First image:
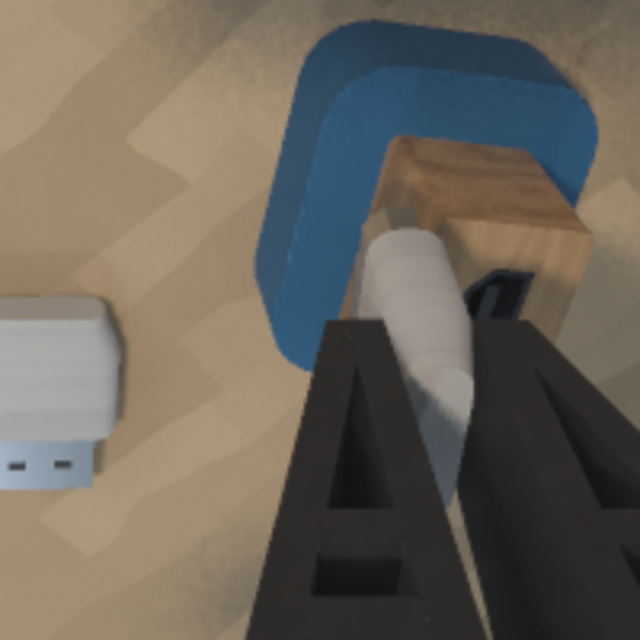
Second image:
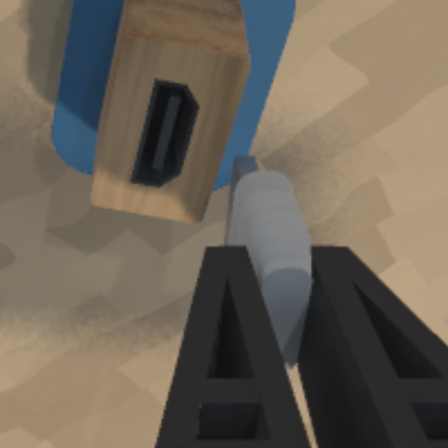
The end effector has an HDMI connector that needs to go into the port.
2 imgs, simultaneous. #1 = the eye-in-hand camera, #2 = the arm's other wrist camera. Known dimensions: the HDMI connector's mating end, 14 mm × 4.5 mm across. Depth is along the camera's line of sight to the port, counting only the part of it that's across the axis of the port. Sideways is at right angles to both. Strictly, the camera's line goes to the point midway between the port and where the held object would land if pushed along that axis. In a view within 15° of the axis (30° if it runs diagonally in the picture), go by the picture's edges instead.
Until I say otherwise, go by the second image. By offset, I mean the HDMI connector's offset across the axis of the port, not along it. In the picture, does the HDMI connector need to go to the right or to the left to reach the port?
It needs to go to the left.
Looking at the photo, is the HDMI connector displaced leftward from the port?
No
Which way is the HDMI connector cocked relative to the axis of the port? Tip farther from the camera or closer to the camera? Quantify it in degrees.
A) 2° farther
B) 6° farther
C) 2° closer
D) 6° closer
A
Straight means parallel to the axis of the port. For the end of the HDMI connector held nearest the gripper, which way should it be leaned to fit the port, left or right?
left
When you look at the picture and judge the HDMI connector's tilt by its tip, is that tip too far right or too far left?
The tip is too far left.
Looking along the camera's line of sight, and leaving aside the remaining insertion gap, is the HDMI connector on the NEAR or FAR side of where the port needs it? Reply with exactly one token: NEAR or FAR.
FAR
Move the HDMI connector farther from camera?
No
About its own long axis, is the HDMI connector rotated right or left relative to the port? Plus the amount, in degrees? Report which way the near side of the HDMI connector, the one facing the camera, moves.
Left, 9°
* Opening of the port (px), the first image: (479, 337)
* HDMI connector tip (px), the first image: (379, 267)
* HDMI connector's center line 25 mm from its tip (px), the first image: (424, 430)
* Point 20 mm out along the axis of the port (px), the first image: (545, 457)
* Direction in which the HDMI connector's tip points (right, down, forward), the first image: [0.00, -0.61, 0.80]
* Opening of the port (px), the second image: (165, 137)
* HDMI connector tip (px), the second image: (244, 199)
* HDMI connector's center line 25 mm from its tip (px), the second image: (277, 312)
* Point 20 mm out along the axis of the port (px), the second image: (165, 225)
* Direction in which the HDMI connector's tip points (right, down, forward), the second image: [0.00, -0.61, 0.80]
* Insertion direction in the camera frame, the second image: [0.08, -0.64, 0.77]
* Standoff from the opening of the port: 0.5 mm
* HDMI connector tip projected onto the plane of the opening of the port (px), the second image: (244, 197)
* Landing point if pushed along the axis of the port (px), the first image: (378, 264)
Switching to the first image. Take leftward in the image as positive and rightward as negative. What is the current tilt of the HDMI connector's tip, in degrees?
-5°
